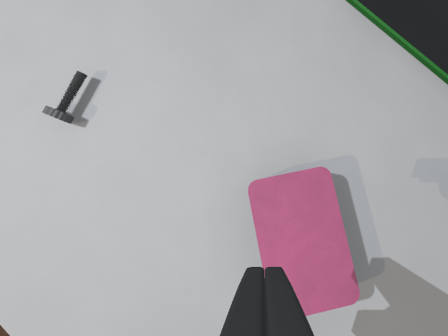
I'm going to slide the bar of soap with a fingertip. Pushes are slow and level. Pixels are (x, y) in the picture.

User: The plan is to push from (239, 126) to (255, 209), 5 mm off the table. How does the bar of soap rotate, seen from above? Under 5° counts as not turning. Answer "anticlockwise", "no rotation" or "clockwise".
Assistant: anticlockwise
